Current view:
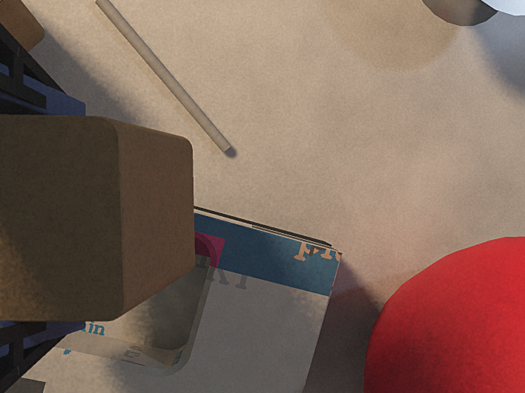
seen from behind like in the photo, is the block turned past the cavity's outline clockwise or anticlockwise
anticlockwise
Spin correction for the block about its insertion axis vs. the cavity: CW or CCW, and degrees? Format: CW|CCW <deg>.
CW 16
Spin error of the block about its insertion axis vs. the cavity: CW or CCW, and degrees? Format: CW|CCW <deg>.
CCW 16
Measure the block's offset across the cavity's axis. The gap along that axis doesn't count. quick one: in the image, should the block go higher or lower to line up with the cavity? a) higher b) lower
b
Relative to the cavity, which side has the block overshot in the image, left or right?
Right
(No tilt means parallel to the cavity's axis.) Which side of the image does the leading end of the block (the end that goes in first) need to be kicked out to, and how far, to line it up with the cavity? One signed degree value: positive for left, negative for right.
10°
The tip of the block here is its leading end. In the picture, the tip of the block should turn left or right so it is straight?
left
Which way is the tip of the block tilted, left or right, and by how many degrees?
Right, 10 degrees
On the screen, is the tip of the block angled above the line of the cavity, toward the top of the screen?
Yes
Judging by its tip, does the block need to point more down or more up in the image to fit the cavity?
down
